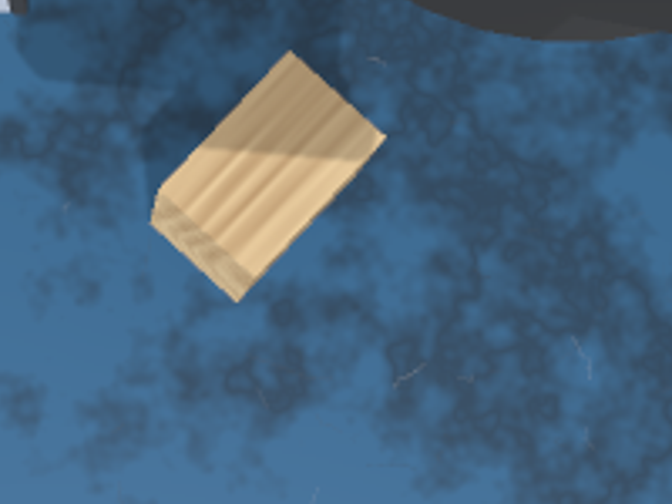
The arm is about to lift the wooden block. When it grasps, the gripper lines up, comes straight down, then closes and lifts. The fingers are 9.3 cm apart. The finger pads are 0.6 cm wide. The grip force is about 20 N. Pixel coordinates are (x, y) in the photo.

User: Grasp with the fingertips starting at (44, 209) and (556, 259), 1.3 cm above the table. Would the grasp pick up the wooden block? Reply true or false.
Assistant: true
